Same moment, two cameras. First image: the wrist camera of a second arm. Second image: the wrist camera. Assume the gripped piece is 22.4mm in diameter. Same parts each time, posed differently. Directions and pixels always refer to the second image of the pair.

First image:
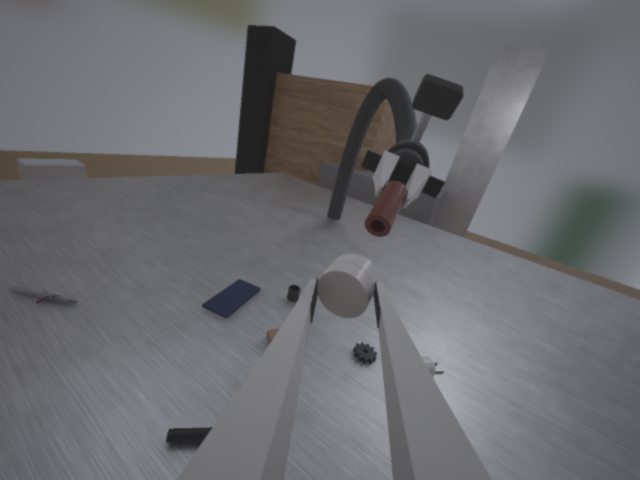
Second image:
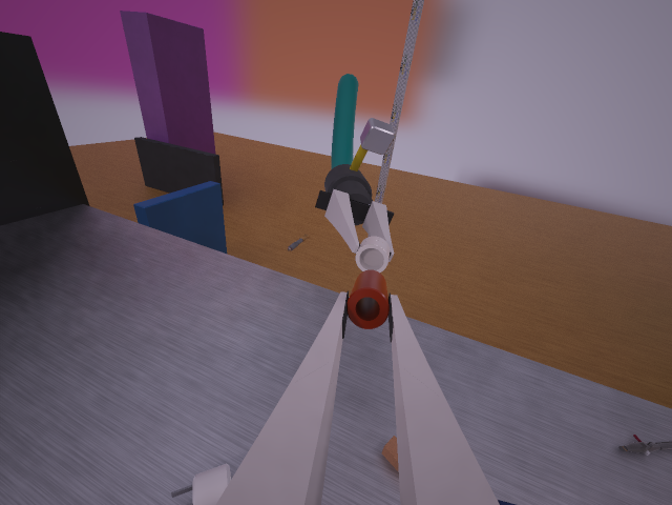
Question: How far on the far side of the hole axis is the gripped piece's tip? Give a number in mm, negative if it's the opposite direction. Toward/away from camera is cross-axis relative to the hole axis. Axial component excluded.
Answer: -10.0
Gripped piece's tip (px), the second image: (370, 285)

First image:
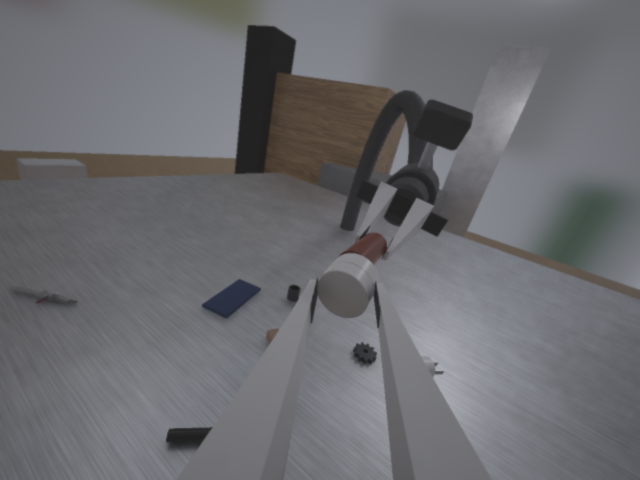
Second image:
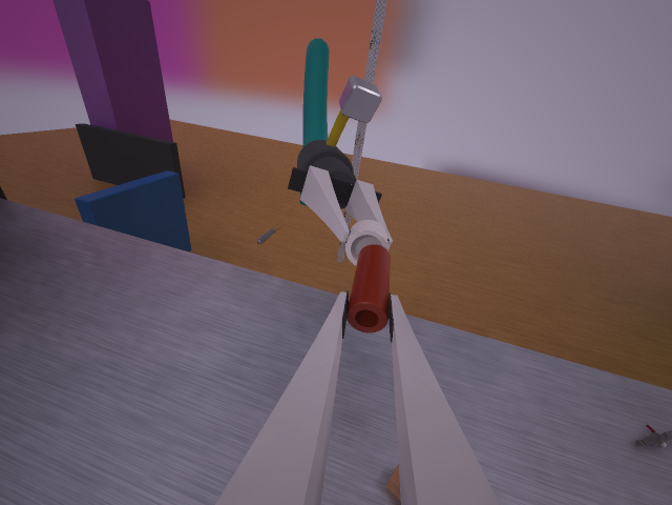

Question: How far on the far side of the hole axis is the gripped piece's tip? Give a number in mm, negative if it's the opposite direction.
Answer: +1.8
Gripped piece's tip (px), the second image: (374, 258)

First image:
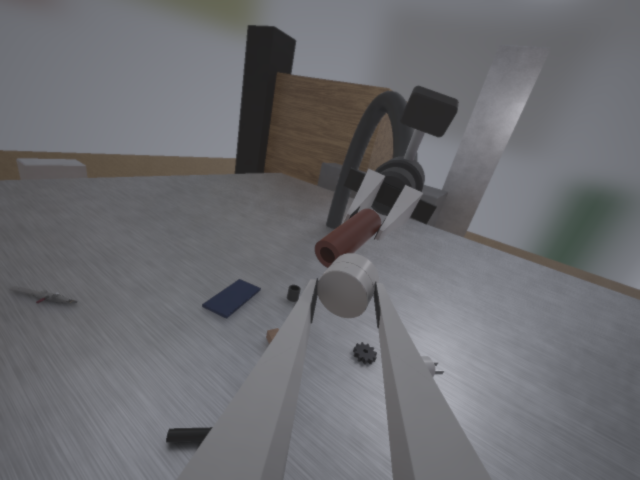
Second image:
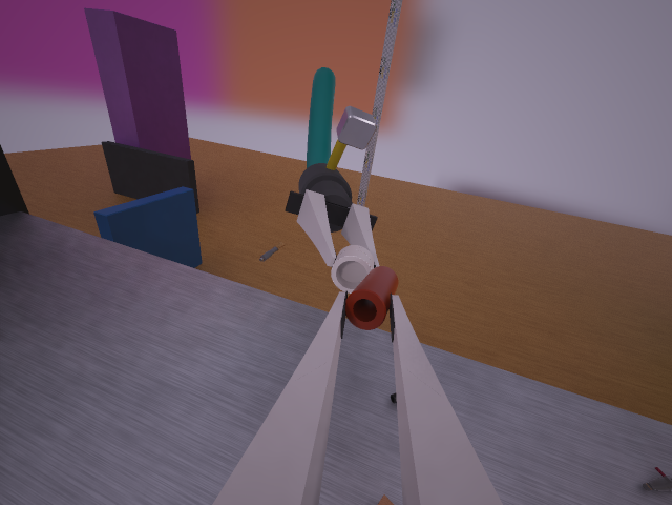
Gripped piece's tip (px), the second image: (382, 281)

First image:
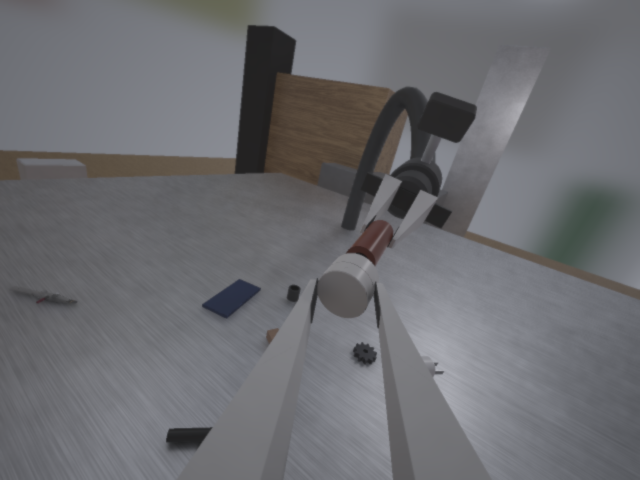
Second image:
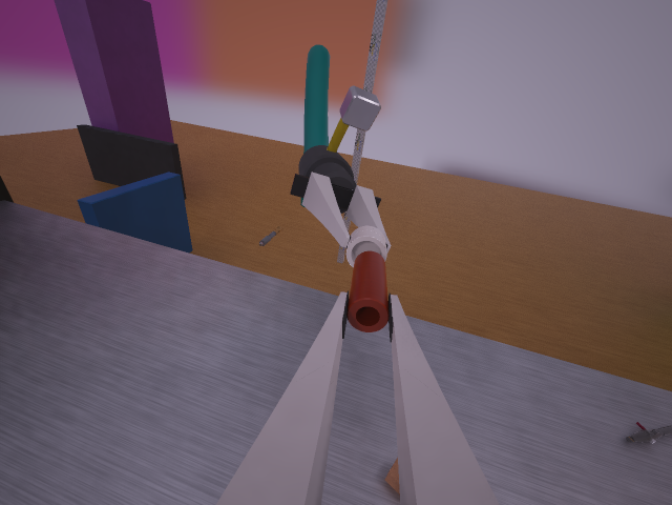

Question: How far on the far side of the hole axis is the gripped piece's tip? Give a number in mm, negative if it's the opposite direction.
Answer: -0.4
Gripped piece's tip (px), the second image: (369, 265)

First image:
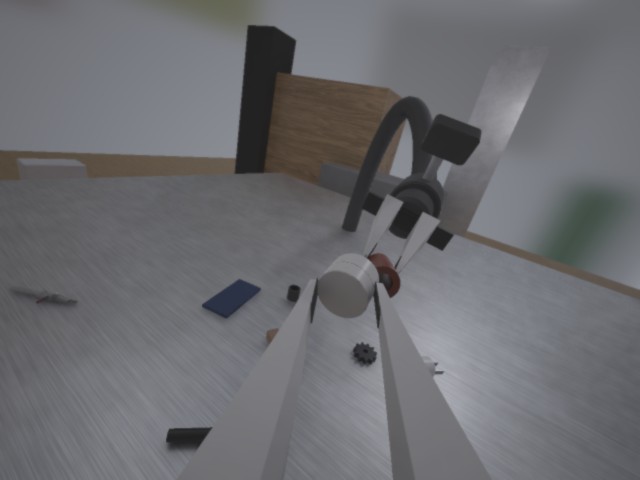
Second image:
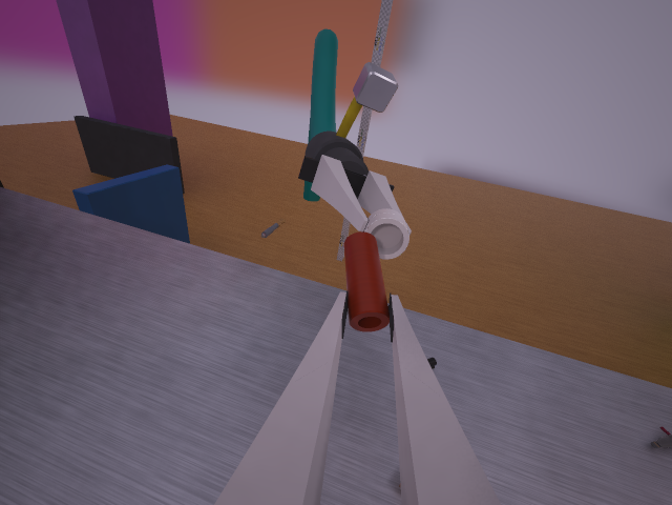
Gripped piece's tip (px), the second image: (360, 243)

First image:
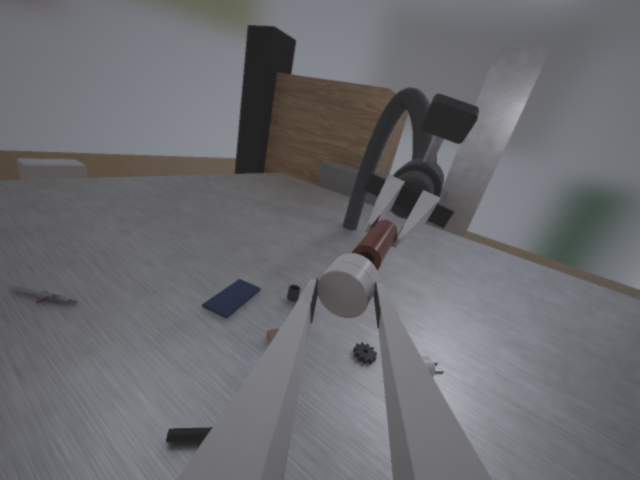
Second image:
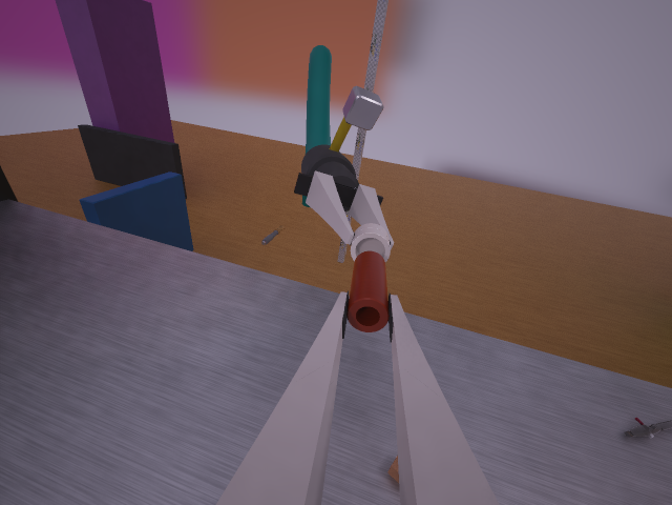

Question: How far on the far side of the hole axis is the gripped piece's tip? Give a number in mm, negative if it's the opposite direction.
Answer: 0.0
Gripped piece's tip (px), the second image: (369, 265)
